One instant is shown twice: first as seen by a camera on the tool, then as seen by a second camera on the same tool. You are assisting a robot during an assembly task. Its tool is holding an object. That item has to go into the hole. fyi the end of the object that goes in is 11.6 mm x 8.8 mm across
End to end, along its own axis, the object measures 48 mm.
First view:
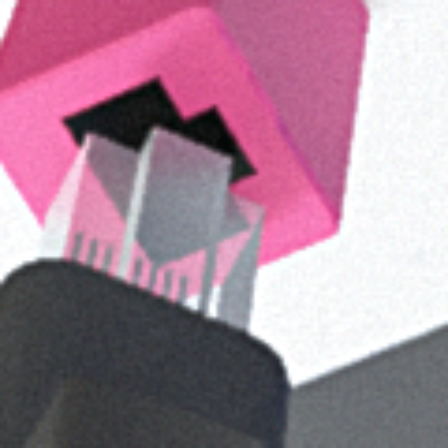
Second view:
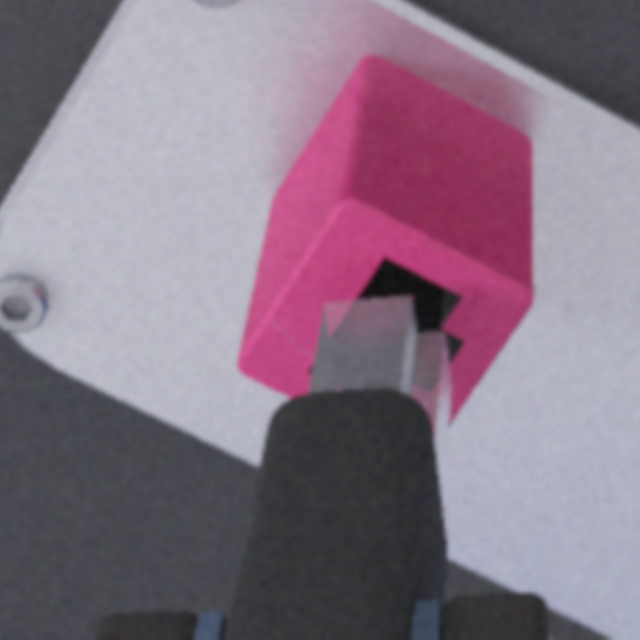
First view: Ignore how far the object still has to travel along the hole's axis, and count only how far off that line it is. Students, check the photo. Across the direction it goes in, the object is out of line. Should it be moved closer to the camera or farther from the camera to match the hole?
Closer
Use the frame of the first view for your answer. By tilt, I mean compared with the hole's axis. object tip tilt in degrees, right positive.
-2
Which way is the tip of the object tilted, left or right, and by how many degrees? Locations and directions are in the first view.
Left, 2 degrees
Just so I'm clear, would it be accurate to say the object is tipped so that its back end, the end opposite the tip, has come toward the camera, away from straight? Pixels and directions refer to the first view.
No
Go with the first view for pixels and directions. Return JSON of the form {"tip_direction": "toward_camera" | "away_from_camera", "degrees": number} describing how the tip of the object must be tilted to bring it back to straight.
{"tip_direction": "away_from_camera", "degrees": 2}
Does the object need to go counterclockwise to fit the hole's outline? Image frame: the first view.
No
